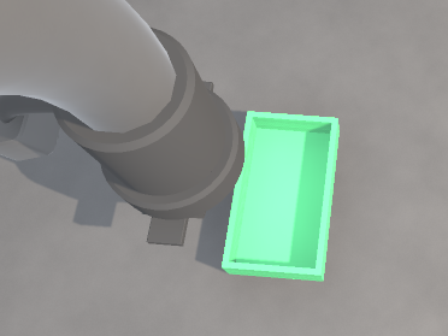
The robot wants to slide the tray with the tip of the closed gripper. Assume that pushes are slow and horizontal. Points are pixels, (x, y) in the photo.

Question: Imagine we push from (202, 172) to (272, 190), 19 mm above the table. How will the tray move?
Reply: It slides along with almost no turn.
